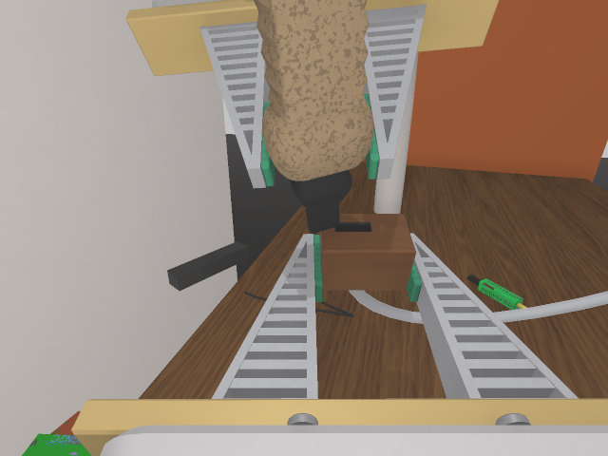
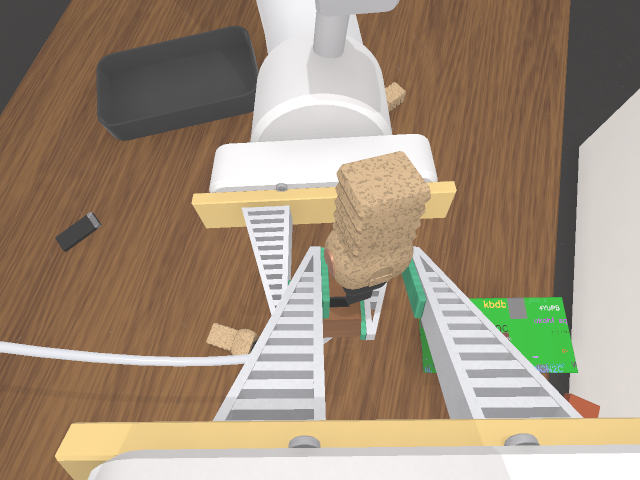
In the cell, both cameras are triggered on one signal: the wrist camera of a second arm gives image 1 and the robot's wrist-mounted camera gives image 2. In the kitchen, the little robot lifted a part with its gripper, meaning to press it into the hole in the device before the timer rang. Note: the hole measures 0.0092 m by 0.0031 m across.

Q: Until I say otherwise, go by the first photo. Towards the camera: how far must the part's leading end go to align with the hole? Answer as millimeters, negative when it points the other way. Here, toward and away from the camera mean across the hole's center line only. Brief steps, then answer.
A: The first photo: tip at (323, 227), hole at (352, 226)
The second photo: tip at (358, 298), hole at (334, 302)
Let g be the gap along the axis, d the offset away from the first photo's camera, and s the offset to the right in the first photo
s ≈ -8.0 mm
In the first photo it looks -1.0 mm out along the axis: 0.75 g + 0.66 d + 0.03 s = -1.0
In the second photo it looks 0.7 mm out along the axis: 0.45 g - 0.88 d + 0.11 s = 0.7
Solving: g = 0.4 mm, d = -1.6 mm
Answer: -1.6

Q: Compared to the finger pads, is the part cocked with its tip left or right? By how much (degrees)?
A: 0 degrees

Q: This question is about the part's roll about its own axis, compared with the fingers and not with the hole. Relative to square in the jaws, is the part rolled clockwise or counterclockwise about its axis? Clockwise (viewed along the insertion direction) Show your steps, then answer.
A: Across its tip, its midline runs from (310, 231) to (337, 223)
Square in the fingers, that would run from (309, 228) to (338, 226)
So it's rolled about 19° counterclockwise
Answer: counterclockwise

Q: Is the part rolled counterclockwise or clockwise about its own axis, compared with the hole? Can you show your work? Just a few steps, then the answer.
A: Across its tip, its midline runs from (310, 231) to (337, 223)
Matched to the hole, that would run from (309, 228) to (338, 226)
So it's rolled about 19° counterclockwise
Answer: counterclockwise

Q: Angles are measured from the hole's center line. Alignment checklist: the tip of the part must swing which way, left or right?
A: left

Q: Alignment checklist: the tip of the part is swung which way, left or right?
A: right
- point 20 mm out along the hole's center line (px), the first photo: (359, 165)
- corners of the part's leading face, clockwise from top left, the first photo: (308, 229), (335, 221), (338, 225), (311, 234)
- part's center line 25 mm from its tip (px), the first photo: (318, 146)
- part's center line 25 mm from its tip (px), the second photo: (366, 258)
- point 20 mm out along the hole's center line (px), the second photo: (332, 271)
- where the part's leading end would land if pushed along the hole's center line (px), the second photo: (358, 299)
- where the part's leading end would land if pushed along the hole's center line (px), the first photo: (323, 228)
